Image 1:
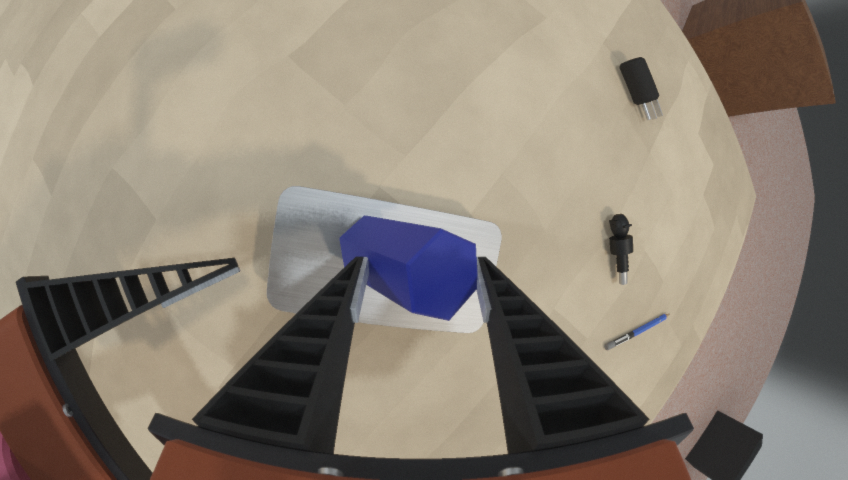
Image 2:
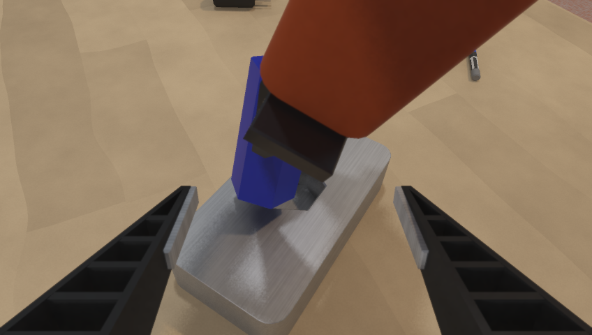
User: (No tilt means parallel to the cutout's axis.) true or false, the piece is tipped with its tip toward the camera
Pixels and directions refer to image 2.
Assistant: true
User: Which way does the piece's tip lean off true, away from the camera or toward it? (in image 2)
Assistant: Toward
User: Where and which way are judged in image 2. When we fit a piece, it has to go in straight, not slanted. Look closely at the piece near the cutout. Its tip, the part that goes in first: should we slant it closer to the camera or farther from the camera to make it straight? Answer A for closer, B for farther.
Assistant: B
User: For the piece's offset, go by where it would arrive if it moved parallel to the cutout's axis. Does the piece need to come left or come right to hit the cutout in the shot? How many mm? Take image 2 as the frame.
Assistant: Right, 15 mm
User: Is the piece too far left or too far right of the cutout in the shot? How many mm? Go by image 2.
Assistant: Left, 15 mm
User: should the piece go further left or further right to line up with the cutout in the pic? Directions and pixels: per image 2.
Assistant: further right
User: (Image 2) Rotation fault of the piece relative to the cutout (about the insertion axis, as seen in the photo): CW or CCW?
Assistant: CW
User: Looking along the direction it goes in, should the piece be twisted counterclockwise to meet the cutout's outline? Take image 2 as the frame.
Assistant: Yes.
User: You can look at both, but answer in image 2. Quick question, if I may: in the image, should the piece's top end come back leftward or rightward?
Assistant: It should come back 10° leftward.
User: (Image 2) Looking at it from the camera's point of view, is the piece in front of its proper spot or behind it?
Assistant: front
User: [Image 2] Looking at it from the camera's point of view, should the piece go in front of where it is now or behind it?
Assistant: behind
